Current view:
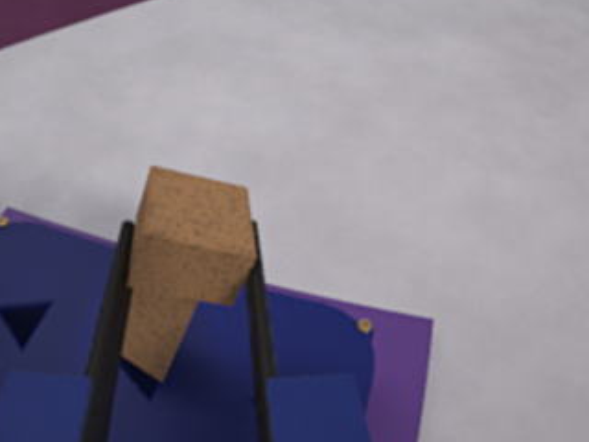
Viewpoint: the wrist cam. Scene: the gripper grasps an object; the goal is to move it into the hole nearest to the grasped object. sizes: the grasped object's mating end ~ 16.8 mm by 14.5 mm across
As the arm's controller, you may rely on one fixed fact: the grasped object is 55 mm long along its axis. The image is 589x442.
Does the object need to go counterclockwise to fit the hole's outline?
No
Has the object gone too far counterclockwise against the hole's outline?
Yes
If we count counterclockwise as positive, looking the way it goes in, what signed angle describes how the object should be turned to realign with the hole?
-20°
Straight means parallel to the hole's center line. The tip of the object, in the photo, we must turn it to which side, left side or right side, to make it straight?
right
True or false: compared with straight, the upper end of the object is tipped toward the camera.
False
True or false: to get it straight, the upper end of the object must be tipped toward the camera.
True
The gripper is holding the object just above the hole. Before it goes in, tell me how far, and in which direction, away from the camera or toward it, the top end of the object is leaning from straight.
3 degrees, away from the camera
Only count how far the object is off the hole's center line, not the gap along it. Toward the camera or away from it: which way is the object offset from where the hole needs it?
Away
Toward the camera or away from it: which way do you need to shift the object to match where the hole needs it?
Toward
